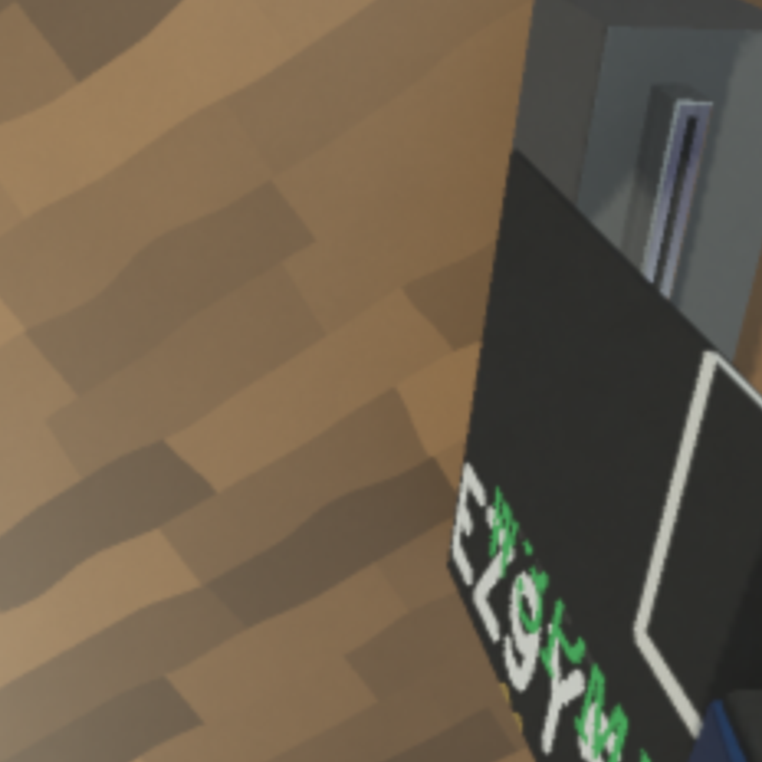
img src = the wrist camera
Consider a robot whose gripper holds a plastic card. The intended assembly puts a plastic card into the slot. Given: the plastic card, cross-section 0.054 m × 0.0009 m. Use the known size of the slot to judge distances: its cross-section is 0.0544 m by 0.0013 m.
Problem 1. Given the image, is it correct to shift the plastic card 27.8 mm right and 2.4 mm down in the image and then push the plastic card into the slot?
Not yet. Tilt the plastic card's back end 4° left and 2° up in the image, pivoting on its tip. Then make that move, and guide it straight in.
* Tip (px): (478, 377)
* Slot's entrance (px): (649, 322)
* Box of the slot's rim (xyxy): [608, 124, 696, 493]
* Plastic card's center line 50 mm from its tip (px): (640, 638)
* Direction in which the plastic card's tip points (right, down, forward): [-0.10, -0.54, 0.84]
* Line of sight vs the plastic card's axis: 32°
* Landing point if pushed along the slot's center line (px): (444, 307)
